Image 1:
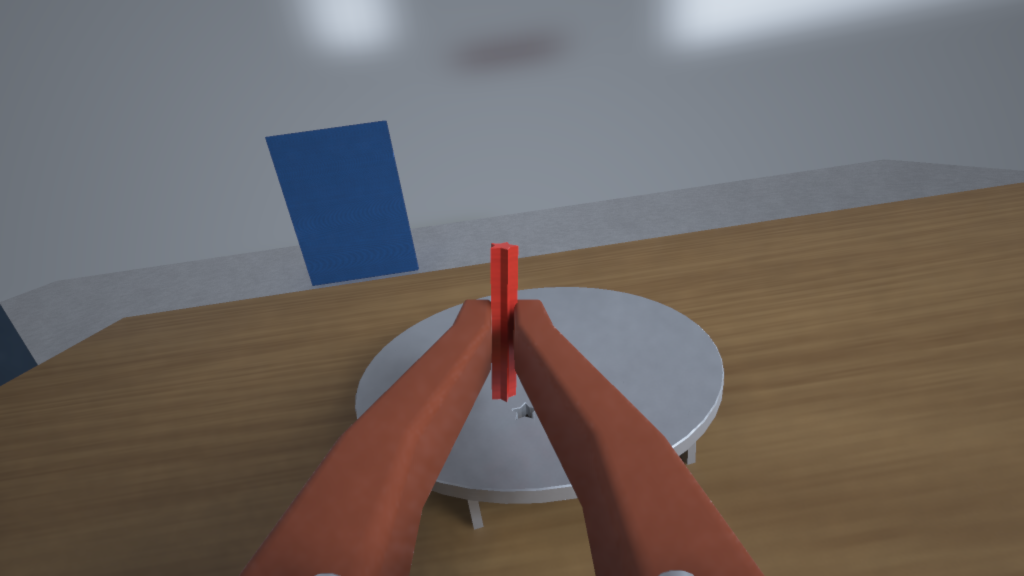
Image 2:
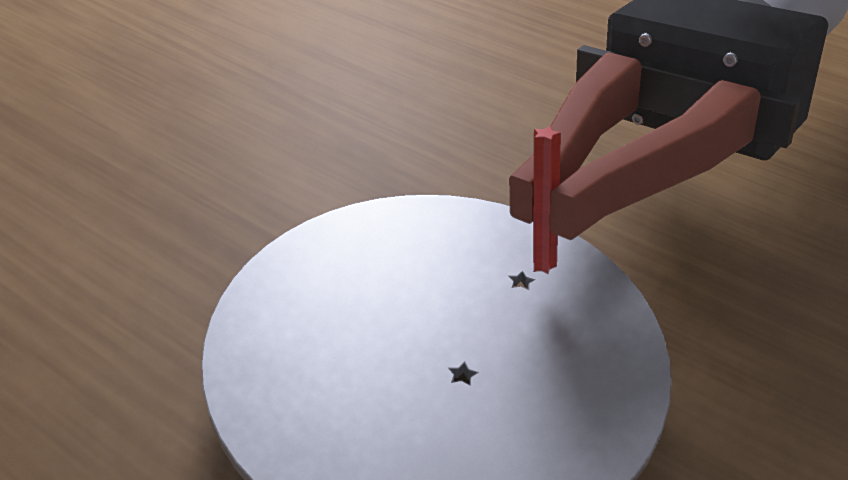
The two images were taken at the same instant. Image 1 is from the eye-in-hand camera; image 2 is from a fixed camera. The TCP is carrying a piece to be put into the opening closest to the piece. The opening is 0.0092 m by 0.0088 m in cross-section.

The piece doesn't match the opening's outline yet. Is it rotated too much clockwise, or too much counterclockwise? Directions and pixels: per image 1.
It's rotated too much clockwise.
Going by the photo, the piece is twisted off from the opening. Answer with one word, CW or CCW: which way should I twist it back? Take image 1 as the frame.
CCW
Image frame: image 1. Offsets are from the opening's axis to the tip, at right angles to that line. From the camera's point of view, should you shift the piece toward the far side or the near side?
The far side
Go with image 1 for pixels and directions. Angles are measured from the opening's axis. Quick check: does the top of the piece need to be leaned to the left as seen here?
Yes.
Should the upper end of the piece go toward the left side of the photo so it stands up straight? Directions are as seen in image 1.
Yes
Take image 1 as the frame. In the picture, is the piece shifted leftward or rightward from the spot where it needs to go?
It's shifted leftward.
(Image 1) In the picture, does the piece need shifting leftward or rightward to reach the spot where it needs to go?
It needs shifting rightward.
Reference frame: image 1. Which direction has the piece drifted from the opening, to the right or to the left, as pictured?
It has drifted to the left.
